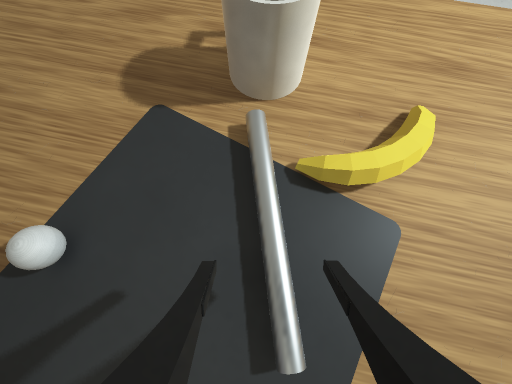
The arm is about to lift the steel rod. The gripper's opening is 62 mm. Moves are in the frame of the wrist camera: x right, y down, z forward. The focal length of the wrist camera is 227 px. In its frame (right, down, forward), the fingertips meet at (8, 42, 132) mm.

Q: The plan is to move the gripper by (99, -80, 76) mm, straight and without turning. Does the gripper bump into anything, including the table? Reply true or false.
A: true
